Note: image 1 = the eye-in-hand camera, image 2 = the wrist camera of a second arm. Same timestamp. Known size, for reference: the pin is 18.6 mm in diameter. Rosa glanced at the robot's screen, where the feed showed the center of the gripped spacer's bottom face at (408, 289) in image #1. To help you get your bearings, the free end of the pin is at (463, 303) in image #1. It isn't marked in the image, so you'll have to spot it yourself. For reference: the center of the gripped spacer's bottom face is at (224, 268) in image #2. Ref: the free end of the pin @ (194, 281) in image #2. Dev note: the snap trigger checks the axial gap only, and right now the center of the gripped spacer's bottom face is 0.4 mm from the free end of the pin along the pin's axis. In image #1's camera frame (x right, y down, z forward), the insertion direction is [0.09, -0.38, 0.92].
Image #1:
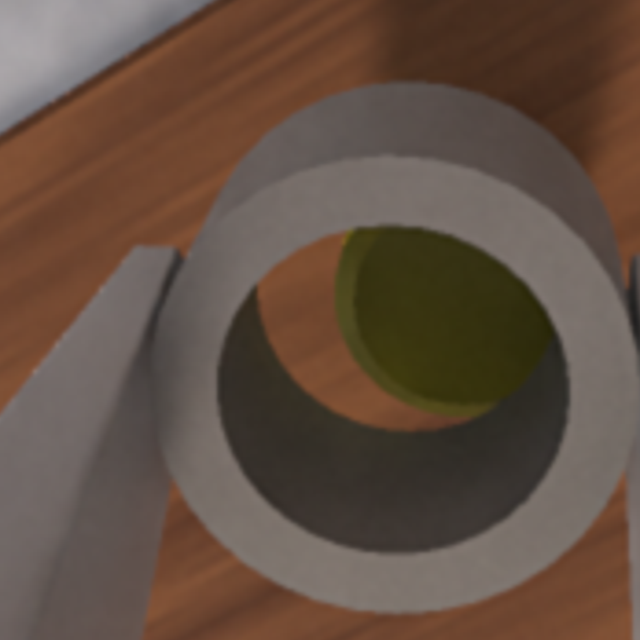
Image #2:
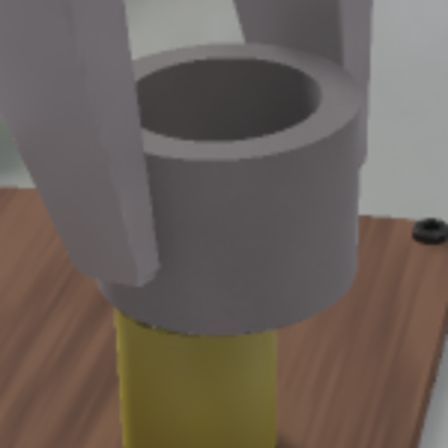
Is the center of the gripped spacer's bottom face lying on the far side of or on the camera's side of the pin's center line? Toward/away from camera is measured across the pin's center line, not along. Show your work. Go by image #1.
Image #1: leading end at (408, 289), pin at (463, 303)
Image #2: leading end at (224, 268), pin at (194, 281)
Let g be the gap along the axis, d the offset away from image #1's camera, and s the offset to the right in image #1
s ≈ -3.9 mm
In image #1 it looks -0.7 mm out along the axis: 0.31 g + 0.95 d + 0.04 s = -0.7
In image #2 it looks 1.3 mm out along the axis: 0.86 g + 0.4 d - 0.31 s = 1.3
Solving: g = 0.4 mm, d = -0.7 mm
=> Camera's side
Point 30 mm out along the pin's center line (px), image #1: (451, 466)
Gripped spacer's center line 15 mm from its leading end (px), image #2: (222, 149)
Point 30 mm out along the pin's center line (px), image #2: (186, 31)
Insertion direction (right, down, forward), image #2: [0.08, 0.81, 0.58]
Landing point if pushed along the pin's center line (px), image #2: (224, 271)
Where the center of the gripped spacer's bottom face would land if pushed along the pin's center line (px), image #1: (408, 288)
